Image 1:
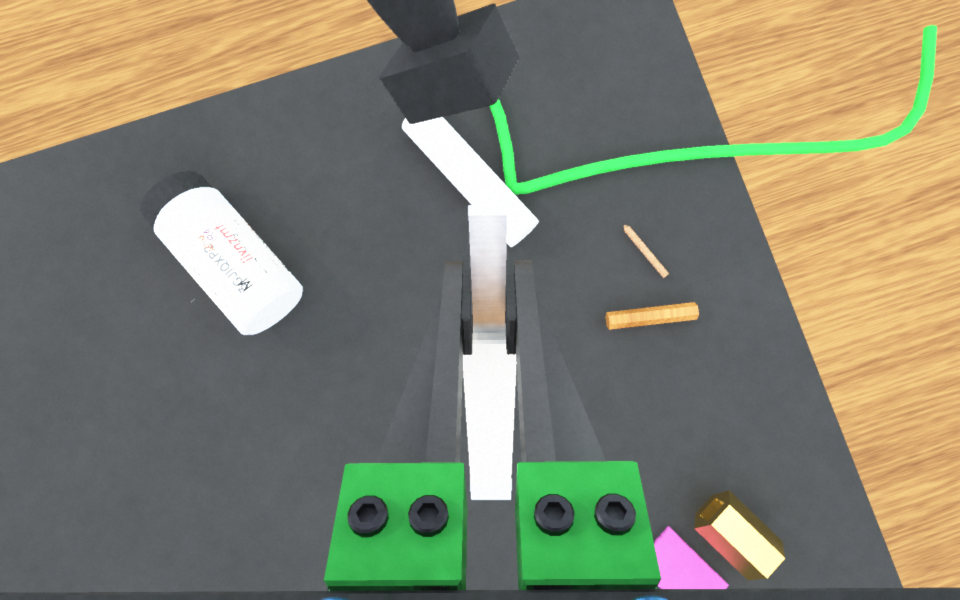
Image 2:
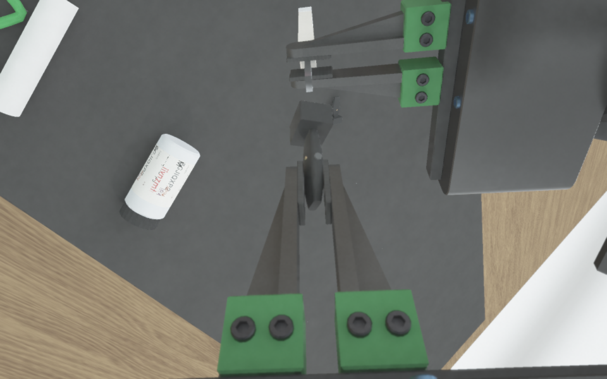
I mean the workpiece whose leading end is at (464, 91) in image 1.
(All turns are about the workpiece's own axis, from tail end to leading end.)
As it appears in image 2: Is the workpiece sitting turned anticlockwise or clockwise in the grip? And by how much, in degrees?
18 deg clockwise
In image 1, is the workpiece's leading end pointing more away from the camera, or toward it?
away
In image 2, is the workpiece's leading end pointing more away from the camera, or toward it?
away
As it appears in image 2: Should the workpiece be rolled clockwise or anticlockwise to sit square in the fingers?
anticlockwise
